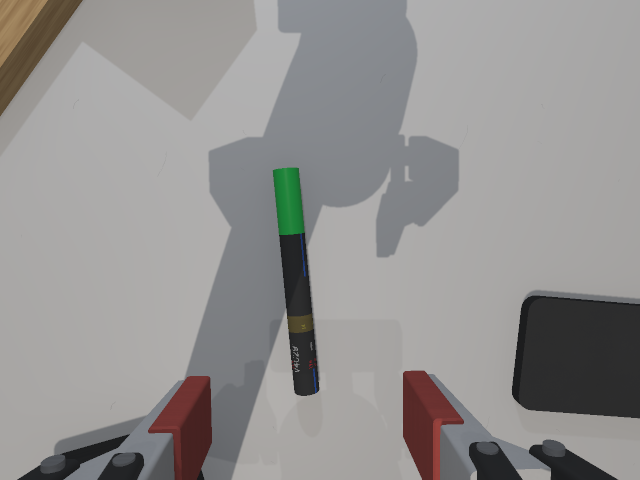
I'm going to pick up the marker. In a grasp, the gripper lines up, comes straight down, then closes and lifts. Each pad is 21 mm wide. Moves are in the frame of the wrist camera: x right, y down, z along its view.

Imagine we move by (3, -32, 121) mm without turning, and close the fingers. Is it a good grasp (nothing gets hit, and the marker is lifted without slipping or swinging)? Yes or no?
Yes

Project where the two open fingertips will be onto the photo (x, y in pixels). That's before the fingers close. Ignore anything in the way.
(266, 282) and (370, 280)

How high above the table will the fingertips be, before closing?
6 mm

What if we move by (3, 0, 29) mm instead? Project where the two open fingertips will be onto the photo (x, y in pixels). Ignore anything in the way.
(236, 381) and (395, 377)

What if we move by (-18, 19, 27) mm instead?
(184, 430) and (345, 425)

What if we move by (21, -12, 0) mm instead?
(272, 373) and (462, 369)

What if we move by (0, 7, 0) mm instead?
(211, 430) and (402, 425)

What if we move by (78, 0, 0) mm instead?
(438, 409) and (625, 404)

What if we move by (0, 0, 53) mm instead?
(240, 364) and (380, 361)

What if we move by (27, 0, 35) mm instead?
(296, 377) and (449, 373)

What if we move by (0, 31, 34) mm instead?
(232, 451) and (387, 446)
